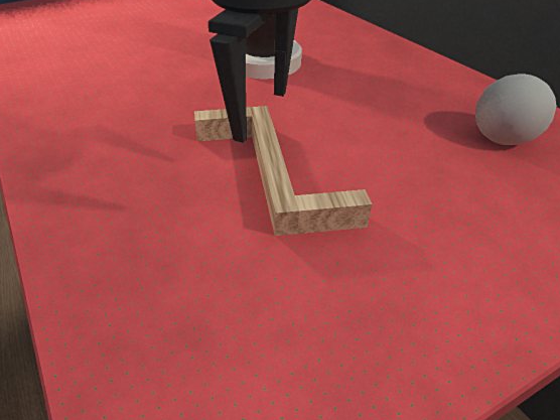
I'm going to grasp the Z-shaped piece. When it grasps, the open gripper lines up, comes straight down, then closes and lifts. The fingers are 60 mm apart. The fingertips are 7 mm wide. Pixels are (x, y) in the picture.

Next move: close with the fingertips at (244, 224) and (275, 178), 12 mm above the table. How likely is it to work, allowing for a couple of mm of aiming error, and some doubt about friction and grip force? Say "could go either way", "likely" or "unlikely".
unlikely
